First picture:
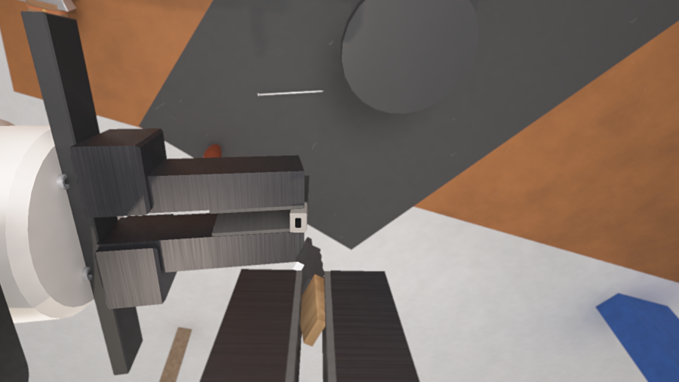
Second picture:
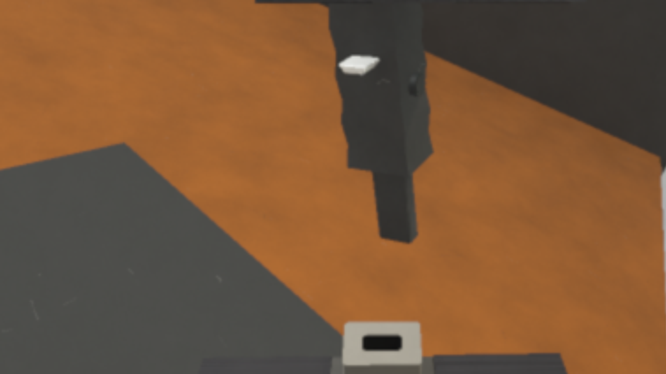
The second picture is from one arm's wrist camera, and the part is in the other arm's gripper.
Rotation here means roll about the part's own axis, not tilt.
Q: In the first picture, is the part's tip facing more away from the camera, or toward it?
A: away
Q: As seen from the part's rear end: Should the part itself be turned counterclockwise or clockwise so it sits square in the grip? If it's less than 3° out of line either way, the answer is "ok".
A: counterclockwise
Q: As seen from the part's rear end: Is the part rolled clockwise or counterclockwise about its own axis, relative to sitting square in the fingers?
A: clockwise
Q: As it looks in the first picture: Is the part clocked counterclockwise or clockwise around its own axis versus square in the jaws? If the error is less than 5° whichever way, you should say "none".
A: clockwise
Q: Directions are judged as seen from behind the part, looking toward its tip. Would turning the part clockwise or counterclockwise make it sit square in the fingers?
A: counterclockwise
